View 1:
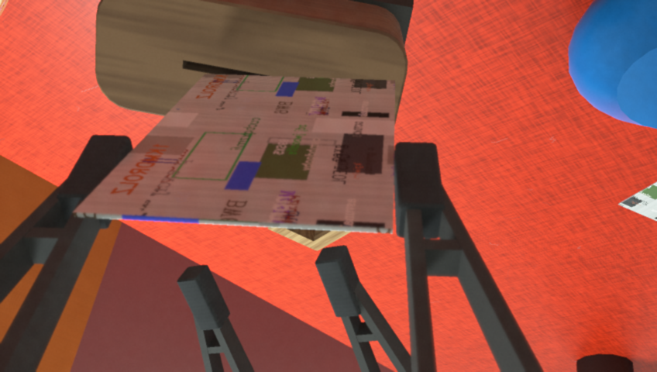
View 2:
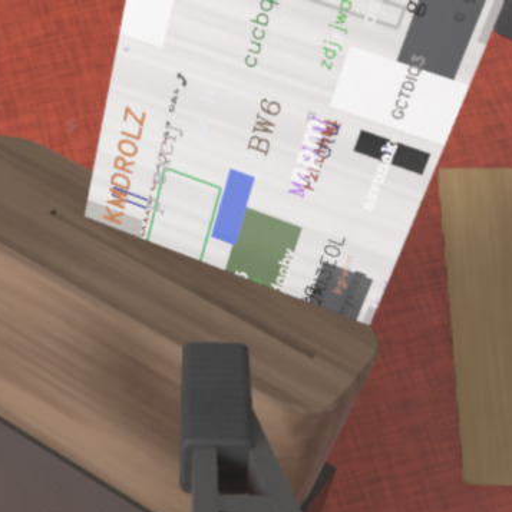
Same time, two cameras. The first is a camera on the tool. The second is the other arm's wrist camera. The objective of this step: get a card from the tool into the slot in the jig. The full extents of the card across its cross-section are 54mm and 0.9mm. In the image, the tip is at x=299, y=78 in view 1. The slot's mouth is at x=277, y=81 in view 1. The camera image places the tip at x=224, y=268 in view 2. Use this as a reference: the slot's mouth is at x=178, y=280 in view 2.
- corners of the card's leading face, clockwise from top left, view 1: x=209, y=73, x=390, y=79, x=390, y=83, x=210, y=76
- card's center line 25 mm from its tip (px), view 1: x=285, y=106
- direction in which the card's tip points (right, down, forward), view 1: [0.09, -0.42, 0.90]
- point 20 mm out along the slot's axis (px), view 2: x=210, y=182
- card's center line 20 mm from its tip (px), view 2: x=254, y=166
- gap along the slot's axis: 4.4 mm
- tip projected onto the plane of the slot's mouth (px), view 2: x=216, y=289
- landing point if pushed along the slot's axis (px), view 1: x=300, y=73
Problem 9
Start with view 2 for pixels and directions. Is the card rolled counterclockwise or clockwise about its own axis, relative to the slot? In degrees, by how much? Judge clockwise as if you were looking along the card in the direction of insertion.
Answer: 9° counterclockwise
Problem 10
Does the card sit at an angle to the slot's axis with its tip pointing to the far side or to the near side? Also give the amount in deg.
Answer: 1° to the near side
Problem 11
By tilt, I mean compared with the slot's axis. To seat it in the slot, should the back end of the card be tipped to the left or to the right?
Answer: right
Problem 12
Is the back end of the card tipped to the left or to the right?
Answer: left
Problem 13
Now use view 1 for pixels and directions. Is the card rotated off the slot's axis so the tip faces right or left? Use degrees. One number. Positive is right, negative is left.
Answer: 3
